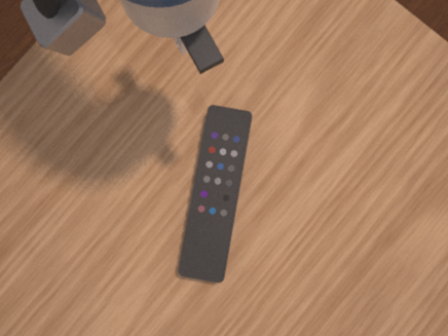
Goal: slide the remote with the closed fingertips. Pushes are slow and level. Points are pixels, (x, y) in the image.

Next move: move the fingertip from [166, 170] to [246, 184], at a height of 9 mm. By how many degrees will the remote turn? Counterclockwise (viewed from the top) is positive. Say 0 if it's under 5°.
-35
